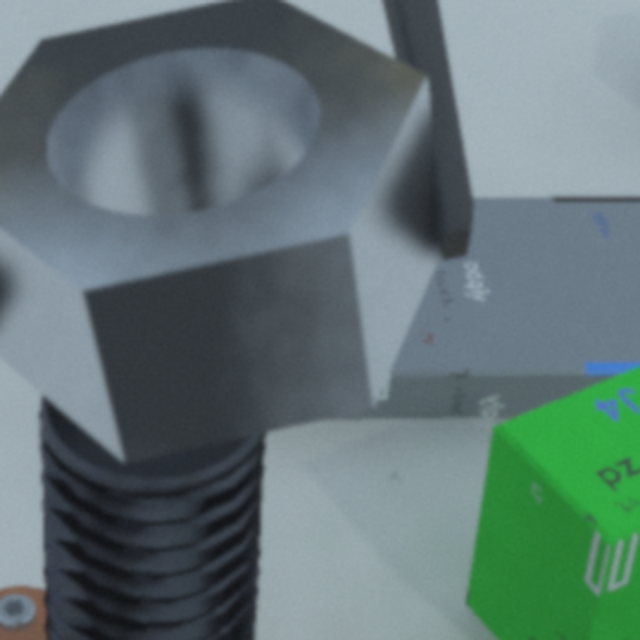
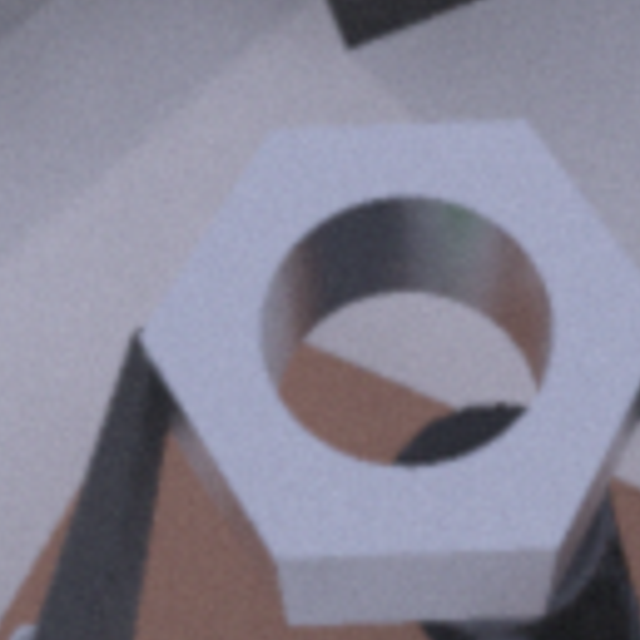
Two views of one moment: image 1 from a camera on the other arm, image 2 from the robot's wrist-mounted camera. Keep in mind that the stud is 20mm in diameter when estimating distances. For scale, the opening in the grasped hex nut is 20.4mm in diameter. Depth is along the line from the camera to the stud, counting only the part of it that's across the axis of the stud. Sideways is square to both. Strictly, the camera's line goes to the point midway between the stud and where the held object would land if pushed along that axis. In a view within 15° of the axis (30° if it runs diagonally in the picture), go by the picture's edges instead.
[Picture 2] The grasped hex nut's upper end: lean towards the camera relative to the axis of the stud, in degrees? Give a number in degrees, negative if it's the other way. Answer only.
4.2
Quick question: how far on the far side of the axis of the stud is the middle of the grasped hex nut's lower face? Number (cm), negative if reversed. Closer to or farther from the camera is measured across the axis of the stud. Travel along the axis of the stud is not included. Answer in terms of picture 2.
0.49
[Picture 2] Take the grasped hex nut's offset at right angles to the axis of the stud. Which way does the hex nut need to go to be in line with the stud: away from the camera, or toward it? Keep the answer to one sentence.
It needs to go toward the camera.
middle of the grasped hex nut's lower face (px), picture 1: [215, 299]
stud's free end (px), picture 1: [153, 401]
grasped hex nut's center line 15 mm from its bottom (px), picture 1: [186, 149]
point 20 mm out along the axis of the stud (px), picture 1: [155, 214]
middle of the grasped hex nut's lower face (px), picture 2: [407, 414]
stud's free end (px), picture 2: [491, 511]
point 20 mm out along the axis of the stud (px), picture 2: [453, 424]
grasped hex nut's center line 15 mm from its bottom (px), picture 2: [407, 338]
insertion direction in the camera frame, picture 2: [0.17, 0.47, 0.86]
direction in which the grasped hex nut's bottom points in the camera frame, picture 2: [0.00, 0.48, 0.88]
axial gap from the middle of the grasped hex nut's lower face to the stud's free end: 1.38 cm
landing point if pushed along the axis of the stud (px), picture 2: [435, 474]
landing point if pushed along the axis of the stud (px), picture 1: [211, 426]
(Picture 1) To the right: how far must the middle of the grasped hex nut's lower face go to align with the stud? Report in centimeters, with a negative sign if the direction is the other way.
-0.49
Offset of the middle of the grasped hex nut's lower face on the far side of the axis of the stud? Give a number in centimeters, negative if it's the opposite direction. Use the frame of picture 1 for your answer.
-0.28
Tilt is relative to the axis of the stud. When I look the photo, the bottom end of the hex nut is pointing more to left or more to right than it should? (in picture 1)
right
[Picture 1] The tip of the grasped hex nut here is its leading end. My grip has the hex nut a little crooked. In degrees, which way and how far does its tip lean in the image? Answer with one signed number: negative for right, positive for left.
-9.9°
